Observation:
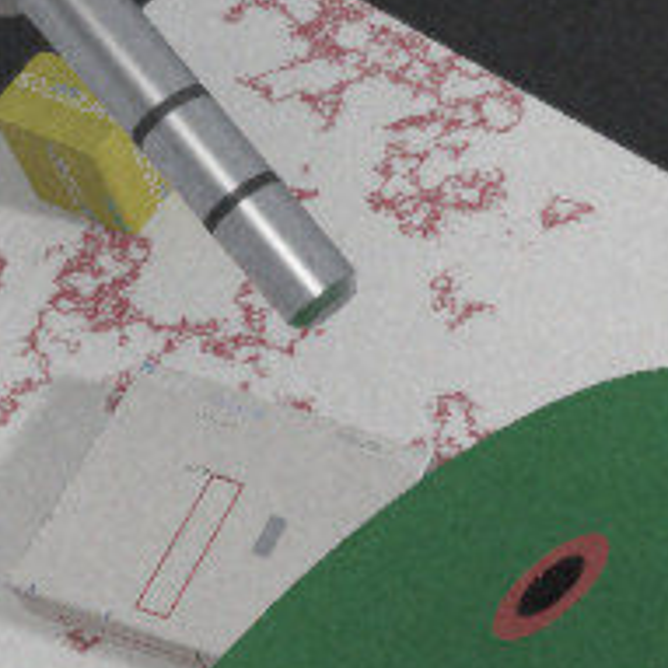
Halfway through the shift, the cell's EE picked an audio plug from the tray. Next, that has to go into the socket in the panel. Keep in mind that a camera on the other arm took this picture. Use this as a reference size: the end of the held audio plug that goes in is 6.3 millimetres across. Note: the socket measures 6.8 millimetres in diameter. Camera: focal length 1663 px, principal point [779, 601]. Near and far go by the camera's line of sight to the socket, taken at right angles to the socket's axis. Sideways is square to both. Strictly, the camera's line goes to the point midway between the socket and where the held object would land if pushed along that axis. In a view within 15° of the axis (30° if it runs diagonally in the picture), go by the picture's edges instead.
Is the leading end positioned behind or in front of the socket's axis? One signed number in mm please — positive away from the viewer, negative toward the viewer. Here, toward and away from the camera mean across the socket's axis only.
2.0
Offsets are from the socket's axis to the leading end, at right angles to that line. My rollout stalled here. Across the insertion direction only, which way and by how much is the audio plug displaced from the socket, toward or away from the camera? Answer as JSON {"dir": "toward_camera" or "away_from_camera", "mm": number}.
{"dir": "away_from_camera", "mm": 2.0}
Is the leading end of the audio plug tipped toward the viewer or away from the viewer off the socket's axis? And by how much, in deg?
19° toward
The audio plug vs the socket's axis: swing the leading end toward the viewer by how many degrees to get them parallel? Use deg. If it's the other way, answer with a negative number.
-19
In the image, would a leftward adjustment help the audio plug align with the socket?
Yes
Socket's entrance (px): [551, 586]
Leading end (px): [332, 310]
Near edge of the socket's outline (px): [562, 598]
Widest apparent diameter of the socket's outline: 87 px
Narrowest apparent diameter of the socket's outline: 33 px
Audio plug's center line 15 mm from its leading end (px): [192, 142]
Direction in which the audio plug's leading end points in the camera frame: [0.62, 0.77, 0.15]
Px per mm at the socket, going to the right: 12.8
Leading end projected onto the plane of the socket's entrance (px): [559, 565]
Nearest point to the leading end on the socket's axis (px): [318, 328]
